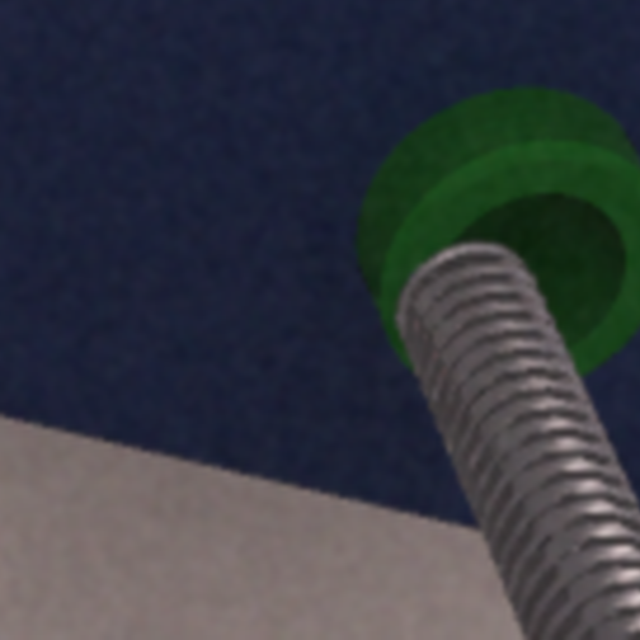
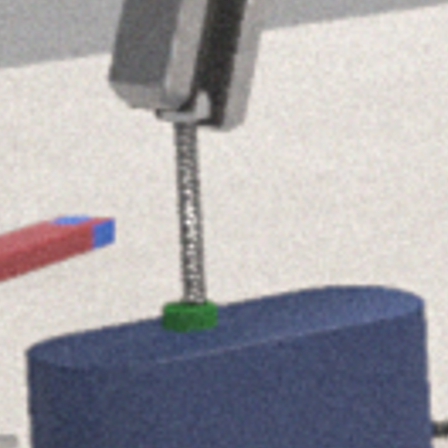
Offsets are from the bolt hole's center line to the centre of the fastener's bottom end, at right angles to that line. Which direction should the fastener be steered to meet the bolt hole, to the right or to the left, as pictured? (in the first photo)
It should be steered to the right.
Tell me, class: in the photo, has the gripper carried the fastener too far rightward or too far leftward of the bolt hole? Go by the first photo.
It has carried it too far leftward.
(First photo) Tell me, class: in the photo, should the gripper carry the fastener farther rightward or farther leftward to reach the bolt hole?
It should carry it farther rightward.
